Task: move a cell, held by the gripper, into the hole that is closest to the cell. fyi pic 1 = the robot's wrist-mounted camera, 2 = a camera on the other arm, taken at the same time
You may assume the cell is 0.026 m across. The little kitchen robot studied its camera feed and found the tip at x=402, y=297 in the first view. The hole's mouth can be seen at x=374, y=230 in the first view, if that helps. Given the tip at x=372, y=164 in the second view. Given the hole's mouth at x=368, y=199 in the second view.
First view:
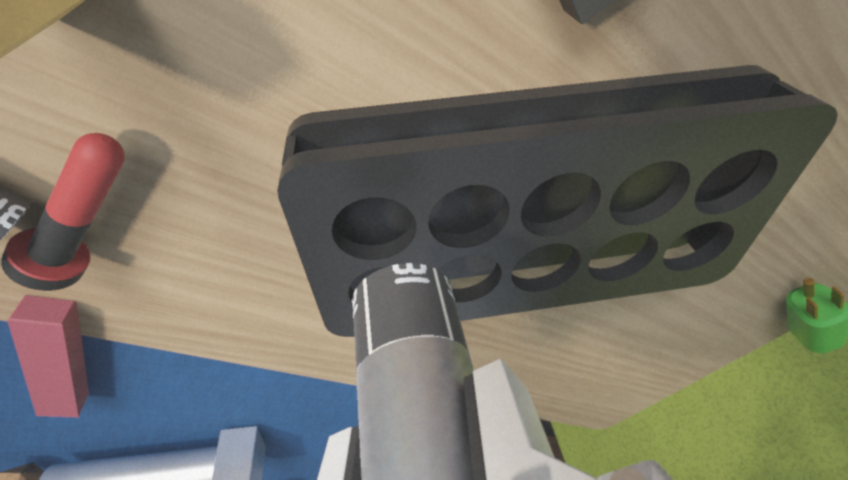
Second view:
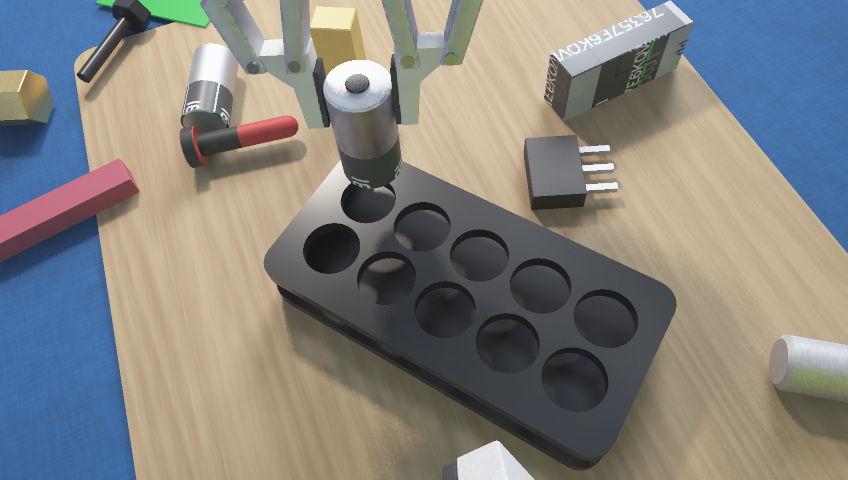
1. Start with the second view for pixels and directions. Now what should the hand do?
Shift the cell 6 mm left and 3 mm away from the camera. Then push it straight in.
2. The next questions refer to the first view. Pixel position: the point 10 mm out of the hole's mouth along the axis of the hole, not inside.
x=376, y=253
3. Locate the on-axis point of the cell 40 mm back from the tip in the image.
x=428, y=455
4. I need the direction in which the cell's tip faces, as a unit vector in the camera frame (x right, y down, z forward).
[-0.16, -0.67, 0.72]
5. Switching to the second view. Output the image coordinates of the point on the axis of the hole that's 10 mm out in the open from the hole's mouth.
x=365, y=187
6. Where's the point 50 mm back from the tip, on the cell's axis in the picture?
x=357, y=84
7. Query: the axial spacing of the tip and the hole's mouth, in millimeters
30 mm
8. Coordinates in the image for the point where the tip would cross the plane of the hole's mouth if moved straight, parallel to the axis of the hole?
x=381, y=200
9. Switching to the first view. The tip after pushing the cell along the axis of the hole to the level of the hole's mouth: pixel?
x=392, y=222
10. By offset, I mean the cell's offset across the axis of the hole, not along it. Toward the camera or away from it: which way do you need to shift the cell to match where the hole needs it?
Away
